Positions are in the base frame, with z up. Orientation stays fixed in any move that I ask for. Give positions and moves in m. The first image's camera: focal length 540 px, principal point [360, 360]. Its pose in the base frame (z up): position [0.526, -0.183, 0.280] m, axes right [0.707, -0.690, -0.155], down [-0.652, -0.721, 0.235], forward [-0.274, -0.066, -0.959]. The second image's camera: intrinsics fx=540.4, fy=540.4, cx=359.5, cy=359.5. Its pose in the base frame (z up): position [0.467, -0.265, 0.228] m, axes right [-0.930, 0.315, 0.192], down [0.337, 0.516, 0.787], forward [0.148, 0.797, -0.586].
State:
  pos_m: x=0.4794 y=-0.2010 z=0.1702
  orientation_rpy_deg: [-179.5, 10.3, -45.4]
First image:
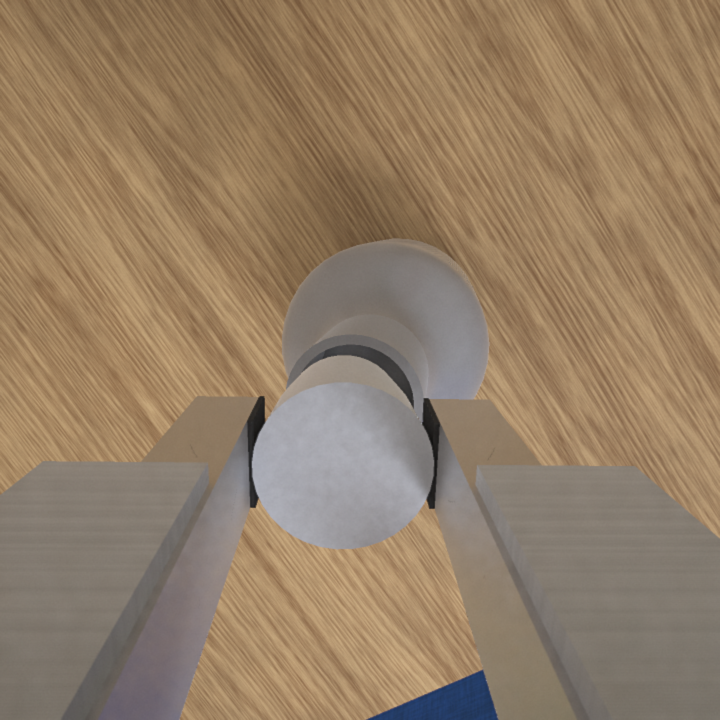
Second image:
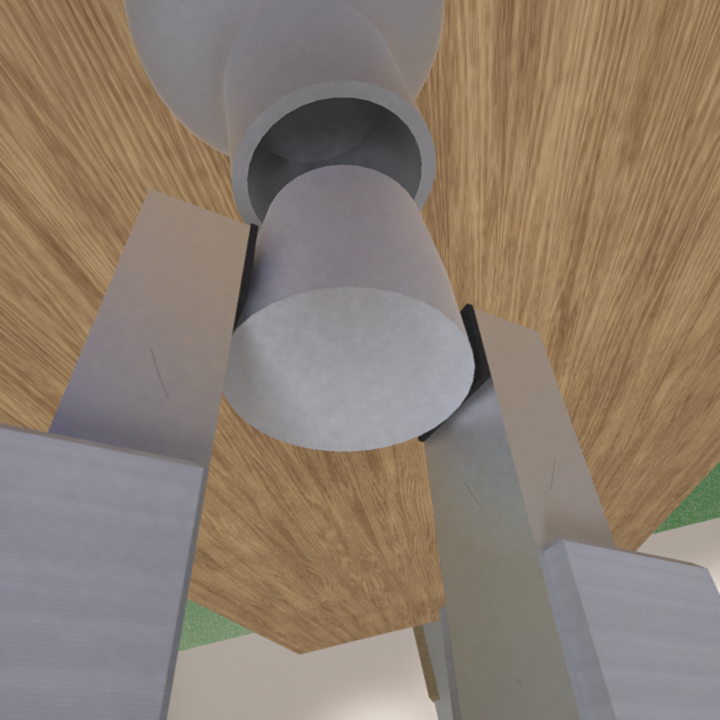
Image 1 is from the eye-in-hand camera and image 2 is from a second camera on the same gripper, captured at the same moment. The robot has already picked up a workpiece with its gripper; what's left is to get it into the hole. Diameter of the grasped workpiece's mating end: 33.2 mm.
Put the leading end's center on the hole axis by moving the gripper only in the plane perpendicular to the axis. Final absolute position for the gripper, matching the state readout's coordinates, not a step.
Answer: x=0.4777 y=-0.2030 z=0.1702
